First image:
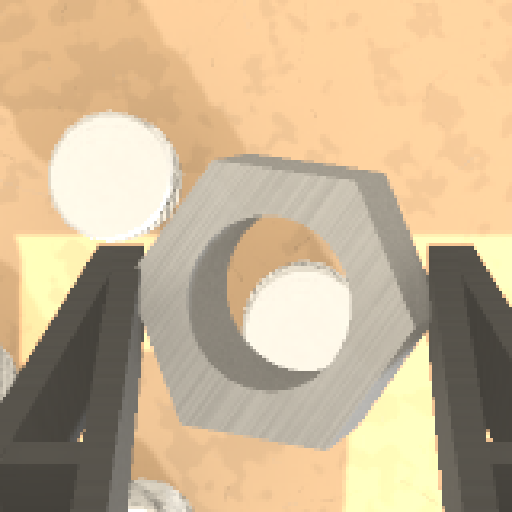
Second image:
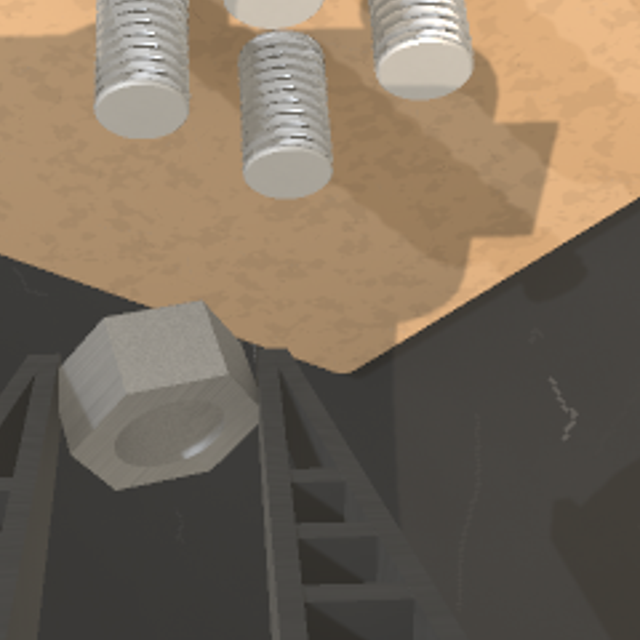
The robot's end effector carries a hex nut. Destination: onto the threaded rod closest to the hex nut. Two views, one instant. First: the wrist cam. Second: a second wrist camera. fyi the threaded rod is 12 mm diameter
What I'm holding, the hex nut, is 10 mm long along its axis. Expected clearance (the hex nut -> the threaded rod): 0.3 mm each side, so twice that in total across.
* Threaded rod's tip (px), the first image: (305, 333)
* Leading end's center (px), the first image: (303, 287)
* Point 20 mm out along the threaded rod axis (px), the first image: (307, 346)
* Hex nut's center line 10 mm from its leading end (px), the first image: (268, 302)
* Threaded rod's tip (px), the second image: (141, 112)
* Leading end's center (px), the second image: (146, 358)
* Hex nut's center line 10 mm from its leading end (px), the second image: (170, 432)
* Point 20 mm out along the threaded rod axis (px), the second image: (141, 252)
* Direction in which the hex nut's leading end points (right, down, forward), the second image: [-0.29, -0.72, 0.62]
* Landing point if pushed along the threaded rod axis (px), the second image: (147, 137)
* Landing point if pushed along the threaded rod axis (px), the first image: (301, 275)

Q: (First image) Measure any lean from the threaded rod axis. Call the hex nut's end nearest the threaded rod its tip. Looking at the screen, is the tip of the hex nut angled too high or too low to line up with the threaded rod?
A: Too high

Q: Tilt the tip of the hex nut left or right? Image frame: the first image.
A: Left

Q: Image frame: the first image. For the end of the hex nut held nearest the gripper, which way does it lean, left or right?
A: left

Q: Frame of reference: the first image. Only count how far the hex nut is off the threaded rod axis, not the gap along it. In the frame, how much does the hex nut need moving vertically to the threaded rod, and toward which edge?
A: 5.1 mm, toward the bottom edge

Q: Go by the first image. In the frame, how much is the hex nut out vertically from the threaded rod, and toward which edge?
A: 5.1 mm, toward the top edge
